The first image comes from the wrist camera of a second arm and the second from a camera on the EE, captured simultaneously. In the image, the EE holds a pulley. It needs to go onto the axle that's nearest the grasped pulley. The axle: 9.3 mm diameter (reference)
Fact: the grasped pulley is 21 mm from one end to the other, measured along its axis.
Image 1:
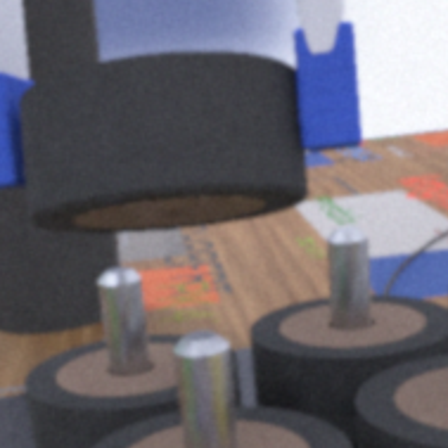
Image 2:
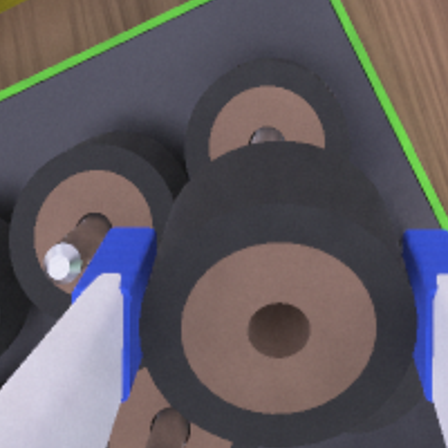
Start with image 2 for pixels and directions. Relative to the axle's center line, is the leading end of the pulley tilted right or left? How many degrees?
left, 4.7 degrees
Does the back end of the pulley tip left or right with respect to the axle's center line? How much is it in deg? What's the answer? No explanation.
right, 4.7 degrees
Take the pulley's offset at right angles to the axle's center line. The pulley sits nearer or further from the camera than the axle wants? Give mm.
Further, 10 mm.
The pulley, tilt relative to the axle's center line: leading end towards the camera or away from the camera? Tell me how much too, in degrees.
towards, 17.8 degrees
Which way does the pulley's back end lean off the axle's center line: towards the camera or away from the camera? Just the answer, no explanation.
away
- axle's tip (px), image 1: (200,335)
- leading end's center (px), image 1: (168,213)
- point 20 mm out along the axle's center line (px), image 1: (188,216)
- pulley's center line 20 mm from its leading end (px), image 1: (159,97)
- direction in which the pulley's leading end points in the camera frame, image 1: [0.08, 1.00, -0.01]
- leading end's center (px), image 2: (279,244)
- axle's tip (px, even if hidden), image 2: (262,165)
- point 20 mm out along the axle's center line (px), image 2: (255,188)
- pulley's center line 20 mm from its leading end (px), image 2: (279,327)
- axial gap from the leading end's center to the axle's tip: 18 mm
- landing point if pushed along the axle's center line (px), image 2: (282,214)
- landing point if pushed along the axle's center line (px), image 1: (179,316)
